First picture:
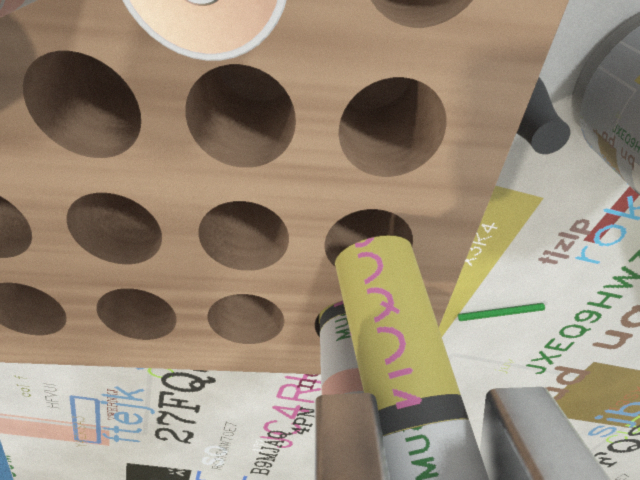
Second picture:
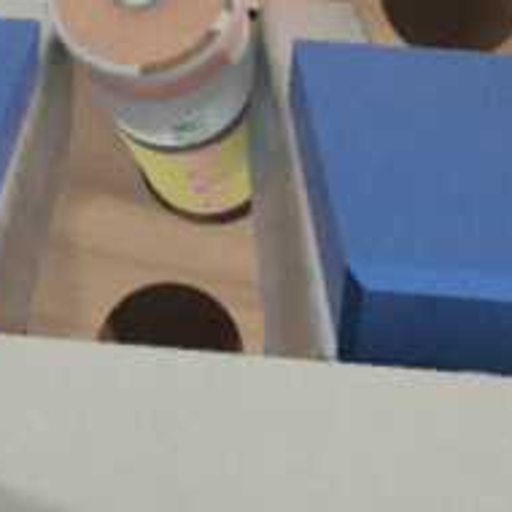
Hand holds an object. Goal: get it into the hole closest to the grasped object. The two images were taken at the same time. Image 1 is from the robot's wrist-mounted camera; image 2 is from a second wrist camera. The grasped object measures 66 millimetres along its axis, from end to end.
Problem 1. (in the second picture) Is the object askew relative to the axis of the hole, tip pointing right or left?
right
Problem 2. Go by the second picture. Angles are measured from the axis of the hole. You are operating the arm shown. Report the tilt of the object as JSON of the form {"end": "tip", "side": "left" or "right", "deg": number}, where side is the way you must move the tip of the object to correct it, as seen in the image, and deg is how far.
{"end": "tip", "side": "left", "deg": 7}
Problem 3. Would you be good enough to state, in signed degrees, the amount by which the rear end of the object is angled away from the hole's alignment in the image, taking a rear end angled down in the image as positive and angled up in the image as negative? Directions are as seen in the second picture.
-20°
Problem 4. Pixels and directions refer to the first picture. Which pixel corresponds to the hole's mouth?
(368, 244)
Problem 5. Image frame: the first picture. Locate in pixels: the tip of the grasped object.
(372, 255)
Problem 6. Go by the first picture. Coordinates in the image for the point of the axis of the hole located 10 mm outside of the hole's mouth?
(373, 274)
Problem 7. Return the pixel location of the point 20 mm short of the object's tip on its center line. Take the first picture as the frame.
(395, 336)
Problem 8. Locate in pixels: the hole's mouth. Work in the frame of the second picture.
(210, 149)
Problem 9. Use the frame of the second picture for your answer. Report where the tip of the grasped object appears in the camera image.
(206, 148)
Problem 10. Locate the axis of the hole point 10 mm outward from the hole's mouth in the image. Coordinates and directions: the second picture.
(213, 158)
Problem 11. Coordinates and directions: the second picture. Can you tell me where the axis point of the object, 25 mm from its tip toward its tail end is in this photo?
(187, 98)
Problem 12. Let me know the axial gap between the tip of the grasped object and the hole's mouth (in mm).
3
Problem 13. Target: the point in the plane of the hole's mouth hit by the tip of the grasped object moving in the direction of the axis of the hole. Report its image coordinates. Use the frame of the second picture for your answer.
(206, 145)
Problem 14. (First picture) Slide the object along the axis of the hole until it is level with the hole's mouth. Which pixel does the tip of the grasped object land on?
(371, 246)
